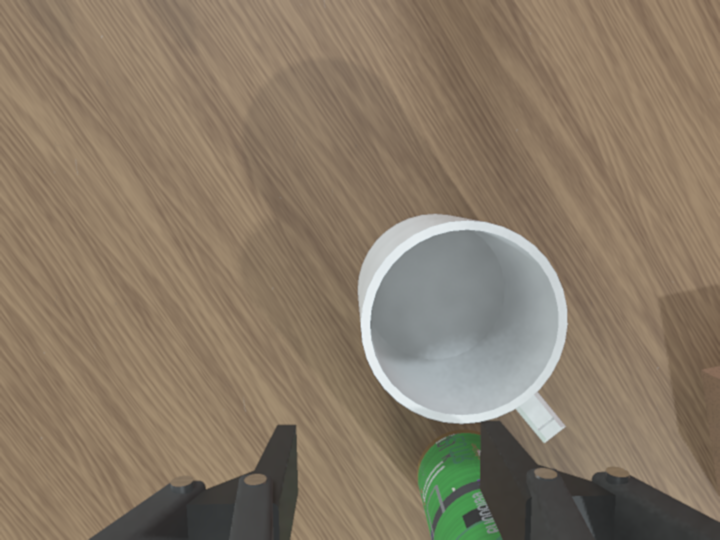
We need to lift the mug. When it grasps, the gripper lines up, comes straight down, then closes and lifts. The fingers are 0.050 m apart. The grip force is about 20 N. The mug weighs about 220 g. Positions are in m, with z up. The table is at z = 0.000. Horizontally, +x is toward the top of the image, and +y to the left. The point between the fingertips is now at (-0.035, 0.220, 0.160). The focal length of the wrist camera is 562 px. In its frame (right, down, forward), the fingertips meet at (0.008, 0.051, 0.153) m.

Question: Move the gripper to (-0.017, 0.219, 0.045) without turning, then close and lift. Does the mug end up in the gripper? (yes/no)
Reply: yes
